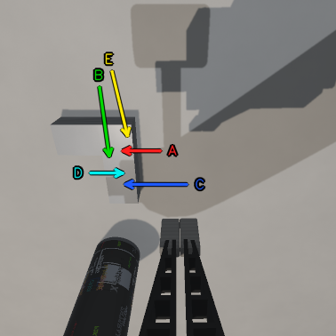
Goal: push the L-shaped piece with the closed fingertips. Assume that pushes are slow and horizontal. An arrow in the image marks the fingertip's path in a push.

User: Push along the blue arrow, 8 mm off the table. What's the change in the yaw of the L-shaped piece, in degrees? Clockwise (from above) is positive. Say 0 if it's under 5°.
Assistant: 22
